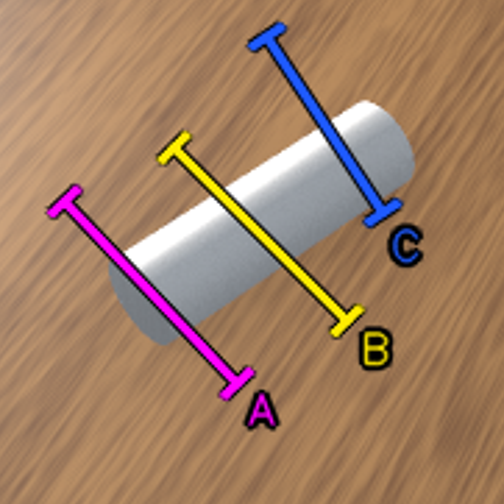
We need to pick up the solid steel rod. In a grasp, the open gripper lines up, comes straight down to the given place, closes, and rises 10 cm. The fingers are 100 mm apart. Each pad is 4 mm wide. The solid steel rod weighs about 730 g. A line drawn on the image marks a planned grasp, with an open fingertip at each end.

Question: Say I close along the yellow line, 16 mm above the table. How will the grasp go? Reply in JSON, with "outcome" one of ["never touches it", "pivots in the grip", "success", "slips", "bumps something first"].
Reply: {"outcome": "success"}
